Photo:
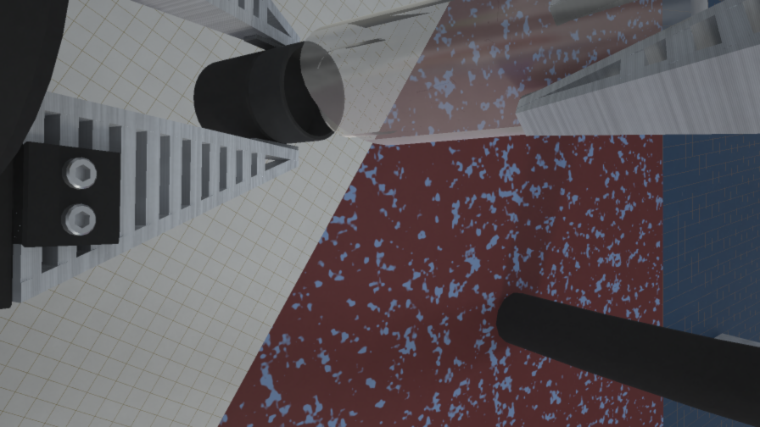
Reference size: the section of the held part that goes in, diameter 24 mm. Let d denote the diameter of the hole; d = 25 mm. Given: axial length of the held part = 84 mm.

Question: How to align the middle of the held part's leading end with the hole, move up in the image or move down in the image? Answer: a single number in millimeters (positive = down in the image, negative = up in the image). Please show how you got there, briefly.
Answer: Tip at [342, 93], hole at [315, 91]
Gap along the axis ≈ 9.0 mm
Pushed straight in, it lands at [317, 97]
Its miss has a component of 6.2 px down in the image
Scale that way ≈ 3.66 px/mm
Offset = 6.2 / 3.66 = 1.7 mm
Answer: -1.7

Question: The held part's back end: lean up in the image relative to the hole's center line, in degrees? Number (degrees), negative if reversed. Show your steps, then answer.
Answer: Tip at [342, 93]
50 mm back along its center line: [522, 65]
If it were straight, that would be at [522, 65]
The difference has a component of 0.1 px down in the image
At about 4.69 px/mm, that's 0.1 / 4.69 = 0.0 mm
Its back end leans asin(0.0 / 50) = 0° that way
Answer: 0
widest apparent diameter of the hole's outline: 92 px
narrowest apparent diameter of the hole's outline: 57 px
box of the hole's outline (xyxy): [284, 45, 342, 136]
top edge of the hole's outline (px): [307, 45]
